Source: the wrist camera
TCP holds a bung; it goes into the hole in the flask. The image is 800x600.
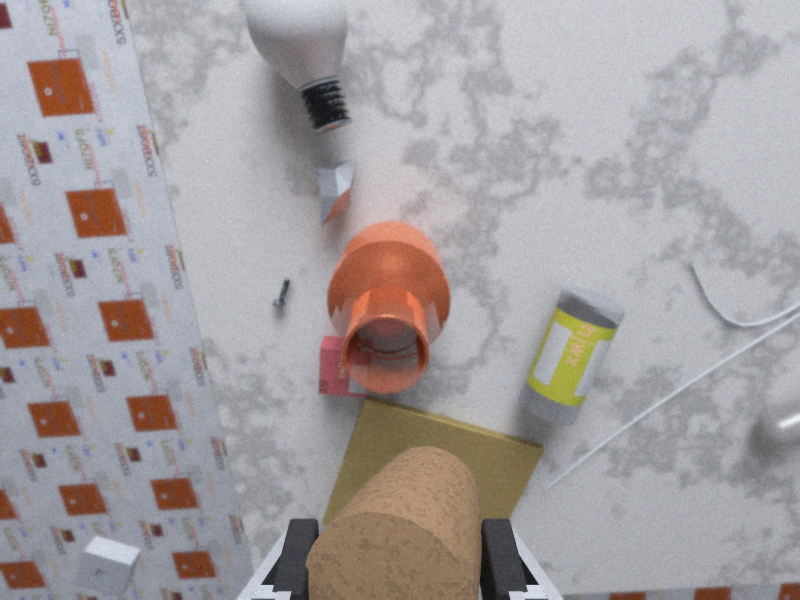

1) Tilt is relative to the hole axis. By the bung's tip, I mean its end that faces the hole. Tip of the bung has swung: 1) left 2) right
2
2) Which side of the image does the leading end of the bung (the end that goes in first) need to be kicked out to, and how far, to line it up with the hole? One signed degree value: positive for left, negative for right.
16°
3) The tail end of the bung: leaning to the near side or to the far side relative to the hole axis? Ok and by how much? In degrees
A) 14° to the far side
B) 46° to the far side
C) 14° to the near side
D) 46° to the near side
C
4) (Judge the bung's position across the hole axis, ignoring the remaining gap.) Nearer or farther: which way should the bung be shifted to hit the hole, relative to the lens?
Nearer
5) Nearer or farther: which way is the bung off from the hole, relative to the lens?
Farther
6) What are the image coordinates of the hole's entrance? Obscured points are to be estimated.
[385, 356]
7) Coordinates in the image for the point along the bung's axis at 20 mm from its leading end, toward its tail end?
[412, 535]
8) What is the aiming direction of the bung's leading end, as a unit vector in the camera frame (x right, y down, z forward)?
[0.27, -0.09, 0.96]
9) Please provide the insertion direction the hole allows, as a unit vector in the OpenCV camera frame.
[0.00, -0.32, 0.95]
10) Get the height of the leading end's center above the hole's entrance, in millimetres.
76.6 mm
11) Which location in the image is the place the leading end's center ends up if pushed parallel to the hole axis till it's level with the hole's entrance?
[418, 370]
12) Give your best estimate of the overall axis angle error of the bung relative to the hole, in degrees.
21°
